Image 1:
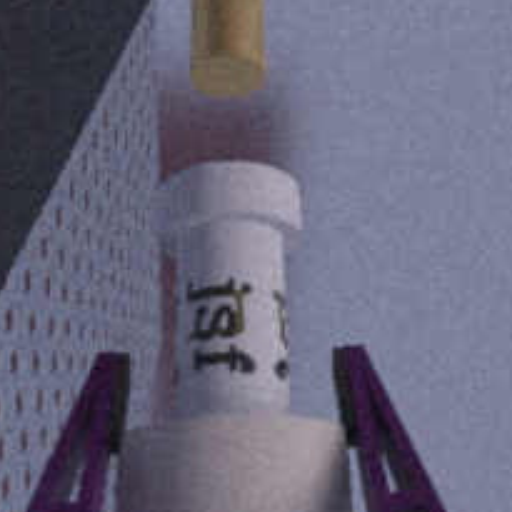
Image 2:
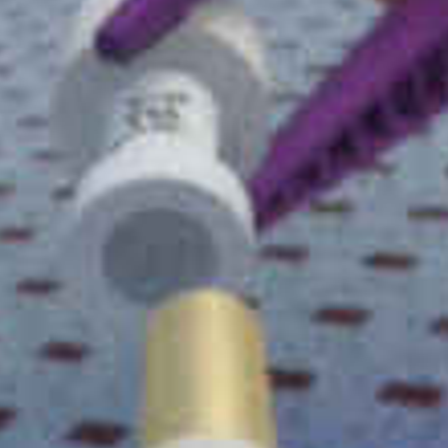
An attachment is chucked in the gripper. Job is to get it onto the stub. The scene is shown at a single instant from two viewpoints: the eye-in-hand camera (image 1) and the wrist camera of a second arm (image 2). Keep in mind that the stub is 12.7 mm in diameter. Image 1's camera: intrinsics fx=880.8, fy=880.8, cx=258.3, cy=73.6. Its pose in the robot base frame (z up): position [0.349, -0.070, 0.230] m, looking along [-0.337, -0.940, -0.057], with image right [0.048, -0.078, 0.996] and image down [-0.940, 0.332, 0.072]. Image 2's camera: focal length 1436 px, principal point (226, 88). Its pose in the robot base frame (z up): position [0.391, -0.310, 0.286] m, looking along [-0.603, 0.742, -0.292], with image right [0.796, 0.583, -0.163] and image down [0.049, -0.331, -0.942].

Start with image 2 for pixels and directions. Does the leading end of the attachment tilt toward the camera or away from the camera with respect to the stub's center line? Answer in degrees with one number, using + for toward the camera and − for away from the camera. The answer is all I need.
0
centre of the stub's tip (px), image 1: (228, 77)
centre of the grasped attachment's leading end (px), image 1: (228, 192)
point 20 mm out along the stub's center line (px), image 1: (230, 185)
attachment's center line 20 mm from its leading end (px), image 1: (231, 316)
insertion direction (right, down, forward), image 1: [-0.03, -0.84, 0.55]
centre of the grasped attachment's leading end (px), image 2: (159, 259)
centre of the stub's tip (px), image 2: (201, 342)
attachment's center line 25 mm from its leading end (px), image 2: (160, 162)
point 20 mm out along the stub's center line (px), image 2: (198, 245)
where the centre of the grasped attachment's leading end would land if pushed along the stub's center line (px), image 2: (158, 352)
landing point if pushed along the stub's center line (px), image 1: (227, 92)
